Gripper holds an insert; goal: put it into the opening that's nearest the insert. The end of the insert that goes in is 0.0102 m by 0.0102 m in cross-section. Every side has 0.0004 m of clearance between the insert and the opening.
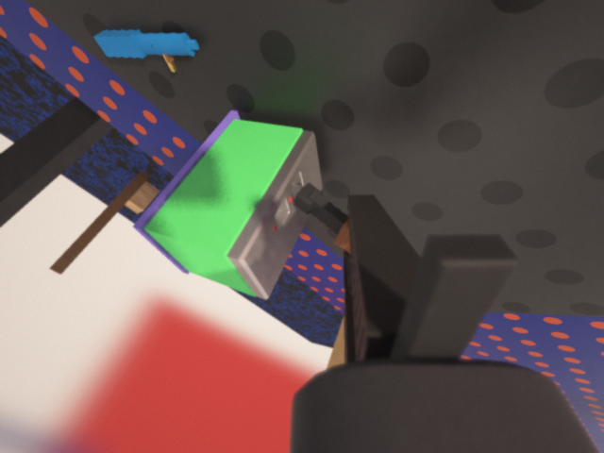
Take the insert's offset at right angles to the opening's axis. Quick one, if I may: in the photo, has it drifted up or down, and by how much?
Down, 3 mm
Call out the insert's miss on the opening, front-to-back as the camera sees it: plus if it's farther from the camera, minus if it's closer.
-3 mm
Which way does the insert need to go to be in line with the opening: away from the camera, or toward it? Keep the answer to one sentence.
It needs to go away from the camera.
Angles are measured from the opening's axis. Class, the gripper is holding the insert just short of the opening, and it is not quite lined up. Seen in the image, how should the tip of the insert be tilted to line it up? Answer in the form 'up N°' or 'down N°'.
down 24°
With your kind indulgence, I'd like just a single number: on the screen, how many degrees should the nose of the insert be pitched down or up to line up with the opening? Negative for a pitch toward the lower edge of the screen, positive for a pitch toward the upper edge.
-24°
